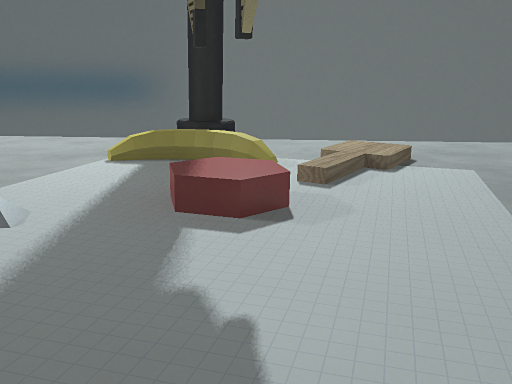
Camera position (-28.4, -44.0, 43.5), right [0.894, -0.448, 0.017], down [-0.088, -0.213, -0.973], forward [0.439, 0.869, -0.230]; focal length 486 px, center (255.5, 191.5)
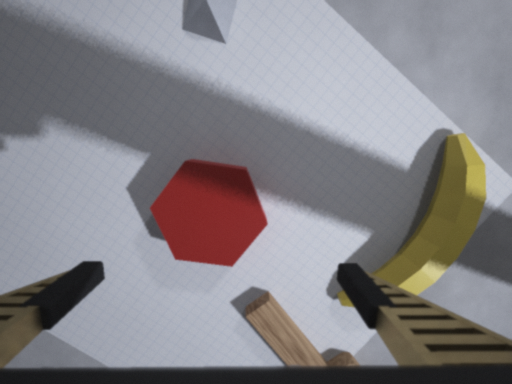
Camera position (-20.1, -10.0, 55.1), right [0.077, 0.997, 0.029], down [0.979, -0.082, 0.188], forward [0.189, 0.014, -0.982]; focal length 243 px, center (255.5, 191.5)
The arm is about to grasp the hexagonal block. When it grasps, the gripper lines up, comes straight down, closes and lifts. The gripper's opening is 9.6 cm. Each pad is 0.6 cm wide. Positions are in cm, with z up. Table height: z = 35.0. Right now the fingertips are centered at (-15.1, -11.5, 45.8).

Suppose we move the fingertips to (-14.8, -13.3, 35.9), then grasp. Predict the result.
It's held firmly, and lifts cleanly.

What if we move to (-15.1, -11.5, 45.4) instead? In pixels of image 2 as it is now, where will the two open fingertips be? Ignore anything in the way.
(109, 266) and (333, 267)

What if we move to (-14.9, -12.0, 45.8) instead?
(93, 276) and (325, 277)

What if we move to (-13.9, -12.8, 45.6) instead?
(81, 296) and (305, 297)

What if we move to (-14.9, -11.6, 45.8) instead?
(104, 275) and (335, 276)

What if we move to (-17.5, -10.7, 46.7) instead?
(98, 219) and (366, 222)

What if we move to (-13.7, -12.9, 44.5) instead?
(97, 286) and (300, 287)
